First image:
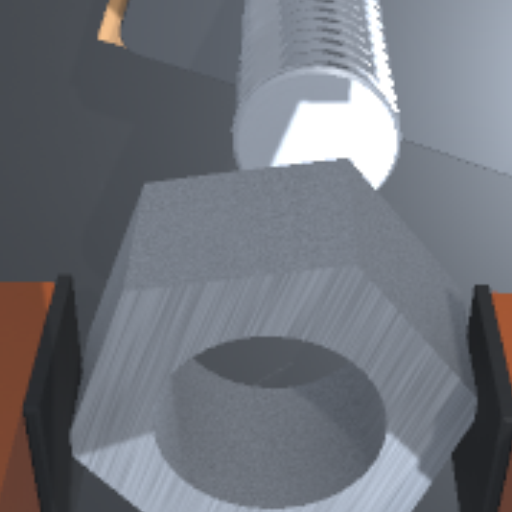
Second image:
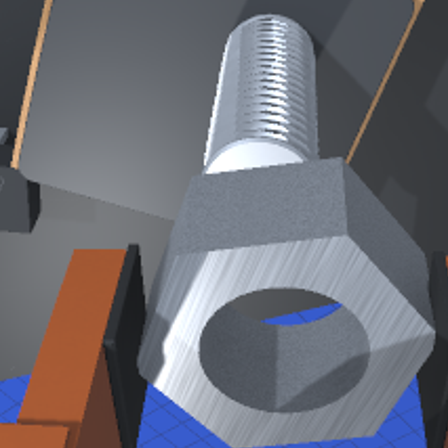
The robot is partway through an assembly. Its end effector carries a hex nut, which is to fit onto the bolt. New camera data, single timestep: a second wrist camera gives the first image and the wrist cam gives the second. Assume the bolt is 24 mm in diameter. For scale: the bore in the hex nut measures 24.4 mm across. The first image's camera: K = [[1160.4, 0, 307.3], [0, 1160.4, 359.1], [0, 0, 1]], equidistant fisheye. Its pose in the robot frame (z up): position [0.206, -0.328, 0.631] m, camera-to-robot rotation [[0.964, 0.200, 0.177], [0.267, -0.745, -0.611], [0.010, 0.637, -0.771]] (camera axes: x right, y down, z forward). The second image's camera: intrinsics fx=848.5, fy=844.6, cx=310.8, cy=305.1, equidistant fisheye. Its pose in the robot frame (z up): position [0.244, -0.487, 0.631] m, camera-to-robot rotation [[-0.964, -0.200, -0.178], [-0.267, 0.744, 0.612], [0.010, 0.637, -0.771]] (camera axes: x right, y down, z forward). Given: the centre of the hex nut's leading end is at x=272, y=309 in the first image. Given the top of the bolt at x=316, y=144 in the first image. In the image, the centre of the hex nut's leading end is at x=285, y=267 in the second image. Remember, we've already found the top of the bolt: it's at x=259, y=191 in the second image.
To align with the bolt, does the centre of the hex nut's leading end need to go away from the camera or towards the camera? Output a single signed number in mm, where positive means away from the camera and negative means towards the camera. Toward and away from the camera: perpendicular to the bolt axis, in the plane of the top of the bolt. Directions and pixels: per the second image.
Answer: 5
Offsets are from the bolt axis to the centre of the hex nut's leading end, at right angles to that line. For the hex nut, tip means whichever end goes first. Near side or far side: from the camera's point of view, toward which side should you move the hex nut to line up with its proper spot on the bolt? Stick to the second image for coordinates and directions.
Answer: Far side
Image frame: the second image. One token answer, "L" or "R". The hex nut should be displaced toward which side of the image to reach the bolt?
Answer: L
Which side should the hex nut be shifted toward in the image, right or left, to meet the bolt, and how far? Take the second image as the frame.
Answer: Left, 5 mm
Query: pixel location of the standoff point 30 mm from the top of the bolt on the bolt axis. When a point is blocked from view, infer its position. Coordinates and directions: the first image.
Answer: x=321, y=270
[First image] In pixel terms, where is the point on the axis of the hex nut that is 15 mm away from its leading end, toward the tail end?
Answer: x=270, y=394
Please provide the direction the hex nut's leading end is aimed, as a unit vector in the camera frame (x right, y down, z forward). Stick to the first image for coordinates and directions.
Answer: [-0.01, -0.64, 0.77]
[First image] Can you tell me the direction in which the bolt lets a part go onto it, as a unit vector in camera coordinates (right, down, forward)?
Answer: [-0.01, -0.64, 0.77]
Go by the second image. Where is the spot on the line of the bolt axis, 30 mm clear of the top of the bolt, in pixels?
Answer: x=252, y=287
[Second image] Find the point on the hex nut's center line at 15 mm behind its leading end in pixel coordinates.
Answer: x=284, y=329
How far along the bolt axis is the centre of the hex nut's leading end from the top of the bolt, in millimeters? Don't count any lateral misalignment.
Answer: 31 mm
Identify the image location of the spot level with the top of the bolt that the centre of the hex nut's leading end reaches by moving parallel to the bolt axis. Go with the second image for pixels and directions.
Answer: x=288, y=169
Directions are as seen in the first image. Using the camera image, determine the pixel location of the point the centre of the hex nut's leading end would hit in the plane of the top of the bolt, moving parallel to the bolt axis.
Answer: x=275, y=174
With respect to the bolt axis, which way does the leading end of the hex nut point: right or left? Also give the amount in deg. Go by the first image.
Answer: 0 deg
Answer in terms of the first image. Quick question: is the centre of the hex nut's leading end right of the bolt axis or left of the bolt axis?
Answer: left
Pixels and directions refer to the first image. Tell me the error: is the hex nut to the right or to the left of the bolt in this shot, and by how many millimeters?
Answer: To the left, 6 millimeters
